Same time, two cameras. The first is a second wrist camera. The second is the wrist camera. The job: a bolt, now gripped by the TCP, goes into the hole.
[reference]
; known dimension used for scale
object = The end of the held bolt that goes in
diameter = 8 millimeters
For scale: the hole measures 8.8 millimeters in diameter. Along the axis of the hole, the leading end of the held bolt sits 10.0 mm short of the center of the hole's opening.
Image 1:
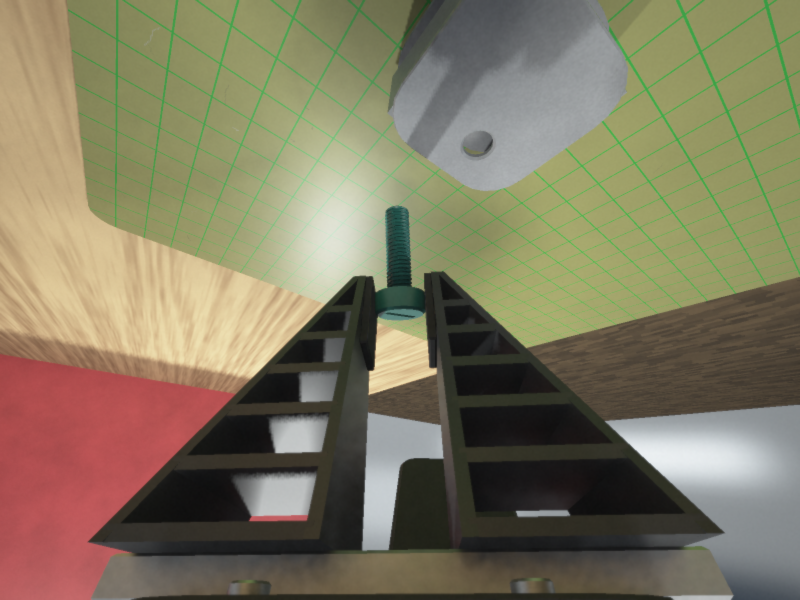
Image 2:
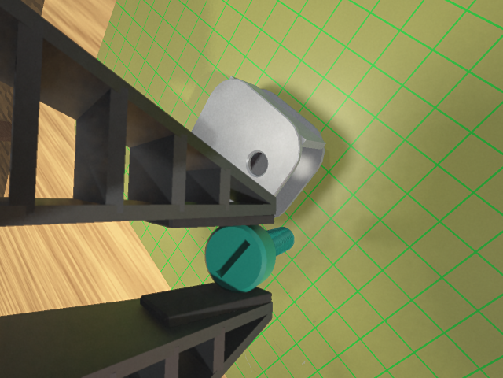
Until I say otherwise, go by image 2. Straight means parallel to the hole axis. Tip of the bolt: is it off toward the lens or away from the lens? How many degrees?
Away from the lens, 12°
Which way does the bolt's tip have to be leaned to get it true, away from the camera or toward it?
Toward
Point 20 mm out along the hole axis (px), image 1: (480, 196)
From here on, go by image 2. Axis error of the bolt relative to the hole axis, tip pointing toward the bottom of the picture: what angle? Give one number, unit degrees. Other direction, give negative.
3
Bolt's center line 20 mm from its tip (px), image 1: (398, 268)
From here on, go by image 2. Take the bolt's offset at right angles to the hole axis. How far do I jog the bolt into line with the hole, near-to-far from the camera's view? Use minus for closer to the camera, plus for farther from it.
+12 mm
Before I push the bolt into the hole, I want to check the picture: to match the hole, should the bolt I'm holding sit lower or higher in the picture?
higher
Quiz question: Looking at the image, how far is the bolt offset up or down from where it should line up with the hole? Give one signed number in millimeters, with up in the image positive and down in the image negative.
-27 mm
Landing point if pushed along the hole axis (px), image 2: (297, 233)
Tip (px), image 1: (396, 211)
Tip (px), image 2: (282, 238)
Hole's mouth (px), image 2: (256, 163)
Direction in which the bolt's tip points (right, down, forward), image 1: [-0.03, -0.96, 0.29]
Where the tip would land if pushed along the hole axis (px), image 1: (398, 189)
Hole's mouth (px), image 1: (477, 145)
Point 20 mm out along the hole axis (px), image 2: (221, 163)
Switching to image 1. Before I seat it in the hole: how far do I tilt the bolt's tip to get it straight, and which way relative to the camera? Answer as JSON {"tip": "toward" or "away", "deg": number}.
{"tip": "away", "deg": 12}
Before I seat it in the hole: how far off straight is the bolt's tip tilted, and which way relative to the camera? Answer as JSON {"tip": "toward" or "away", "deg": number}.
{"tip": "toward", "deg": 12}
